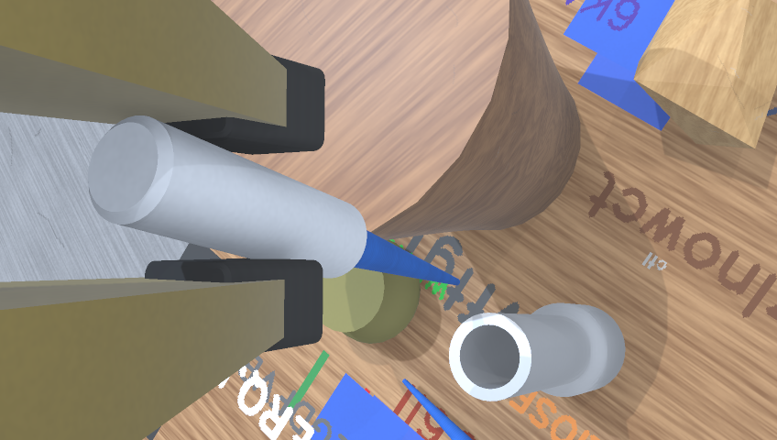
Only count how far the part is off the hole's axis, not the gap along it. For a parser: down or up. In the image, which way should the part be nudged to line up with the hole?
down
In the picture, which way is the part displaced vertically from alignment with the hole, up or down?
Up
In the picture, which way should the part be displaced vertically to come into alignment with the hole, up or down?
Down
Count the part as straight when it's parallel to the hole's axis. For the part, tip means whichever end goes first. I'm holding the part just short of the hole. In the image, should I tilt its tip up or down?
Up
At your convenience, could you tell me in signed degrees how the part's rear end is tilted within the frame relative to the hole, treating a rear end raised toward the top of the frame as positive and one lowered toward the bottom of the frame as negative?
+5°
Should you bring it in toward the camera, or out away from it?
In toward the camera
